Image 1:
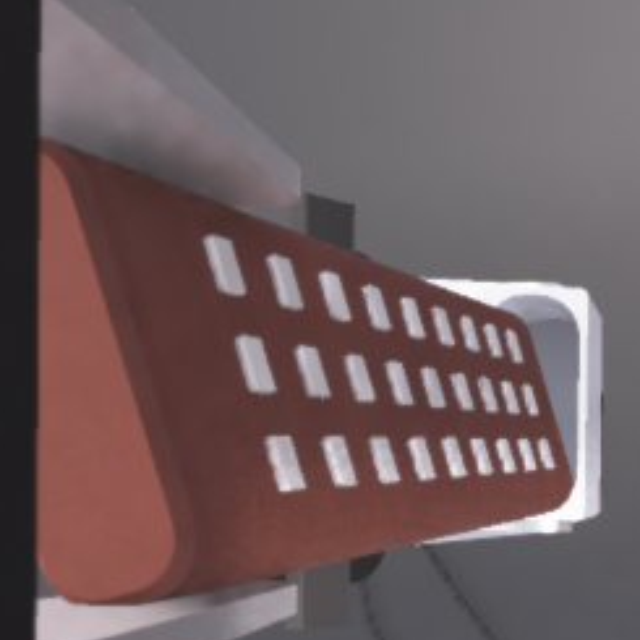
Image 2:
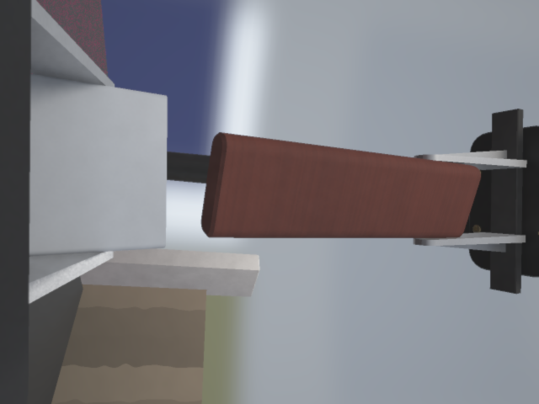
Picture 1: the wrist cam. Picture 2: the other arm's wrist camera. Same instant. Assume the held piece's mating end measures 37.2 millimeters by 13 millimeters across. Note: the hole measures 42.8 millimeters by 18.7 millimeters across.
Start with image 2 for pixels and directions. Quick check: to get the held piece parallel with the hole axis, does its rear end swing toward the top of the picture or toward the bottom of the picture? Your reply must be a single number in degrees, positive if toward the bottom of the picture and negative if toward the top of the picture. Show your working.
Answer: Tip at [211, 185]
50 mm back along its center line: [328, 193]
If it were straight, that would be at [318, 189]
The difference has a component of 3.6 px toward the bottom of the picture
At about 2.43 px/mm, that's 3.6 / 2.43 = 1.5 mm
Its rear end leans asin(1.5 / 50) = 2° that way, so its tip points toward the top of the picture
Final answer: -2
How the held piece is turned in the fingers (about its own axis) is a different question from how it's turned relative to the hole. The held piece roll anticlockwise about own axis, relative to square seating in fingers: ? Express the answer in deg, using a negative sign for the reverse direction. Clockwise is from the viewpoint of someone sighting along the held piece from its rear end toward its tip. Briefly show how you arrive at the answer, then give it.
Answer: Across its tip, its midline runs from [204, 232] to [218, 135]
Square in the fingers, that would run from [208, 235] to [213, 135]
So it's rolled about 17° anticlockwise
Final answer: 17
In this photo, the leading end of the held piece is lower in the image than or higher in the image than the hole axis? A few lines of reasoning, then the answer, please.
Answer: Tip at [211, 185], hole at [154, 173]
Gap along the axis ≈ 20.3 mm
Pushed straight in, it lands at [153, 183]
Its miss has a component of 10.4 px toward the bottom of the picture
Scale that way ≈ 3.15 px/mm
Offset = 10.4 / 3.15 = 3.3 mm
Final answer: Lower
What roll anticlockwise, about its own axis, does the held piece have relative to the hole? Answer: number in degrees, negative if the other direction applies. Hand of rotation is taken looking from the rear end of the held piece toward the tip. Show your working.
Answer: Across its tip, its midline runs from [204, 232] to [218, 135]
Matched to the hole, that would run from [208, 235] to [213, 135]
So it's rolled about 17° anticlockwise
Final answer: 17
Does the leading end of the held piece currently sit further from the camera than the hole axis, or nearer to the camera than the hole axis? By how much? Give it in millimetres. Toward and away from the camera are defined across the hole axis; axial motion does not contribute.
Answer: Further, 0.4 mm
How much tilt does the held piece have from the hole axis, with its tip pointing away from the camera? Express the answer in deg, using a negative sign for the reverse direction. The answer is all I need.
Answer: 7
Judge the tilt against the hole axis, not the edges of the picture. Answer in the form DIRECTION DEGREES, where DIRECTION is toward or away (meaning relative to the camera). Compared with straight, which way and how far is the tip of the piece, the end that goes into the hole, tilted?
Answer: away 7
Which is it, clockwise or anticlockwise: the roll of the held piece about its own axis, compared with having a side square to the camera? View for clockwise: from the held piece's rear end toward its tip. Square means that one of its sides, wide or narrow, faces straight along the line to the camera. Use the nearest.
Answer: Anticlockwise
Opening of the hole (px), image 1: [530, 403]
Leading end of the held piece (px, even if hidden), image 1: [518, 414]
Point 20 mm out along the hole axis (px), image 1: [516, 396]
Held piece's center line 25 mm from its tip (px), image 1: [476, 411]
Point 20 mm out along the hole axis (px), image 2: [211, 176]
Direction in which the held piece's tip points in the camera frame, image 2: [-0.88, -0.04, -0.47]
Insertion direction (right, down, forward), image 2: [-0.82, -0.01, -0.57]
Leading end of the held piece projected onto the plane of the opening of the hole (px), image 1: [533, 420]
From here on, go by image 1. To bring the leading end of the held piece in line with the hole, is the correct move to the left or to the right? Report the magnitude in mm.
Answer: Left, 0.5 mm
